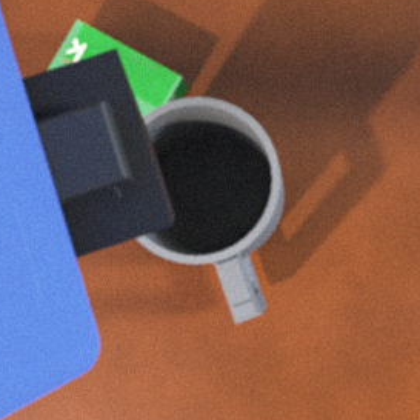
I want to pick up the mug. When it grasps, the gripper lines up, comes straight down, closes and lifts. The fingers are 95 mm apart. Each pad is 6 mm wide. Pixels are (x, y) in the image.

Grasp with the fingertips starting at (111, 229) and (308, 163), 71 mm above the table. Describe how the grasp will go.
It's held firmly, and lifts cleanly.
